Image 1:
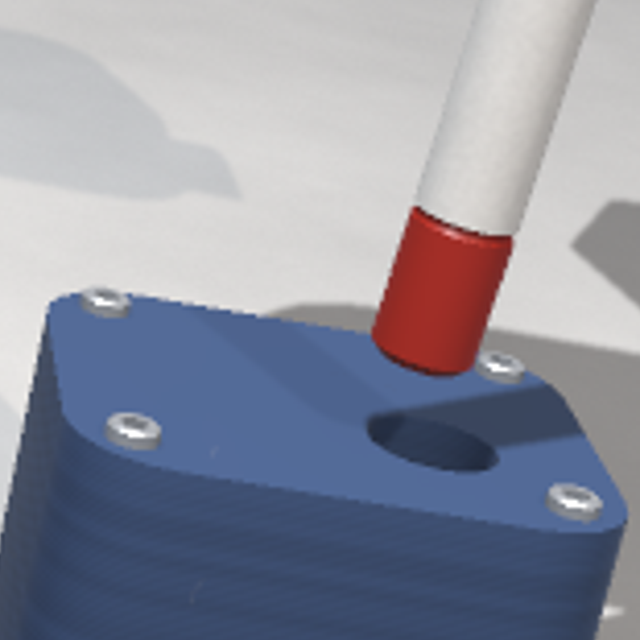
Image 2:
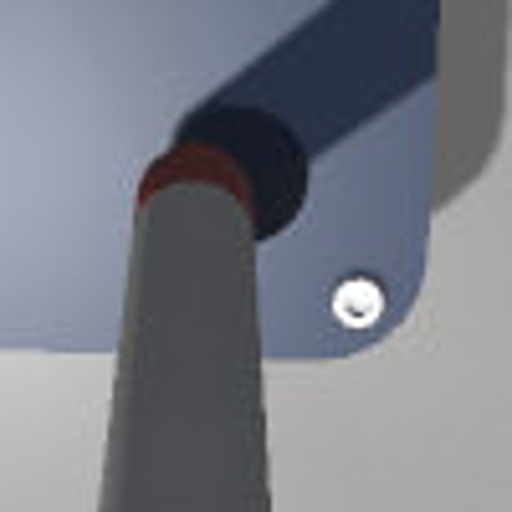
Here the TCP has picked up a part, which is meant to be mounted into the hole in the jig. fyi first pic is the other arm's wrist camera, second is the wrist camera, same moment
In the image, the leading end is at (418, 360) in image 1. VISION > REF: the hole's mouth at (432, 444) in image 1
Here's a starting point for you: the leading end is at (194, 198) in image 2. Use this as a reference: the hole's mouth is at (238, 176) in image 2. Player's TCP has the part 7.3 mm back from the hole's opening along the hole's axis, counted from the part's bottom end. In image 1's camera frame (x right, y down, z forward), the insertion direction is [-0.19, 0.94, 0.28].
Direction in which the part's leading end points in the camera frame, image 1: [-0.27, 0.93, 0.27]
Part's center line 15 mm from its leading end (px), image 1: (472, 195)
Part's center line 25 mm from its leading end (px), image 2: (191, 284)
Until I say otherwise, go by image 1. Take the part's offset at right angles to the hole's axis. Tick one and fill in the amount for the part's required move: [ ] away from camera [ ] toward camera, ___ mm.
Away from camera, 0.9 mm
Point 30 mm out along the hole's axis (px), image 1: (515, 109)
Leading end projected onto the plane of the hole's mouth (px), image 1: (399, 439)
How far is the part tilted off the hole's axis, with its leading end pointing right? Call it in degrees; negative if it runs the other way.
-4
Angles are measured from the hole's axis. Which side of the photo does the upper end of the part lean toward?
The right.
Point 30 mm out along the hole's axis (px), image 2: (209, 274)
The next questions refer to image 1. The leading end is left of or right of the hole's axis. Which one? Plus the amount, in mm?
2.8 mm left
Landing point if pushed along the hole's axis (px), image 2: (201, 177)
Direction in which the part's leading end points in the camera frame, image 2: [0.02, -0.36, 0.93]
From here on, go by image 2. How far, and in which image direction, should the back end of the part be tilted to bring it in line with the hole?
4° to the left
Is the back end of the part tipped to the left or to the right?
right
